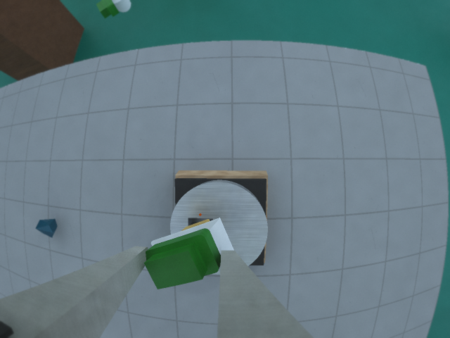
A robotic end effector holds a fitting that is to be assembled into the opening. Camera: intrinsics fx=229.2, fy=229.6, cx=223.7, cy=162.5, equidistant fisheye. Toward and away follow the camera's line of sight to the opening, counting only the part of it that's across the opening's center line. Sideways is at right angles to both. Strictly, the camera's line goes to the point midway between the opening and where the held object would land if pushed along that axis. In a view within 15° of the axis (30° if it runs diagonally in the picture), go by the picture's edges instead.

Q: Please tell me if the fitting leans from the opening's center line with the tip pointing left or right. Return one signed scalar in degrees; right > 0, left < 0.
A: +5
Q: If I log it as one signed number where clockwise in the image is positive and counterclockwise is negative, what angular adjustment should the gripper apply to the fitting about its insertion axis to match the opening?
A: 23°
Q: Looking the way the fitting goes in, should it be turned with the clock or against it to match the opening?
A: With it
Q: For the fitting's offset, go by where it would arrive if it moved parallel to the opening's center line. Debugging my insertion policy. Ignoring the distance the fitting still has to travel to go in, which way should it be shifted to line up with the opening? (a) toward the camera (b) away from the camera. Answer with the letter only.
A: b
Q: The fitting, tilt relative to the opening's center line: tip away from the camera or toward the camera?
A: toward
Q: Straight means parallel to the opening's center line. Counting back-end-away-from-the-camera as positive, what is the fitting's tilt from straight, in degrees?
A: 3 degrees
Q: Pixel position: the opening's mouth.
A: x=200, y=230
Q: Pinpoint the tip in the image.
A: x=202, y=234
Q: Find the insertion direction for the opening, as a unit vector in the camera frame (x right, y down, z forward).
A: [0.06, -0.01, 1.00]
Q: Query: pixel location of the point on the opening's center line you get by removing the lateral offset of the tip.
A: x=197, y=235
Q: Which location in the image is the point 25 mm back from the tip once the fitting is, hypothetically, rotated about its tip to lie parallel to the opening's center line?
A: x=196, y=246
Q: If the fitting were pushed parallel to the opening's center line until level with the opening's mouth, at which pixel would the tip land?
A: x=205, y=228
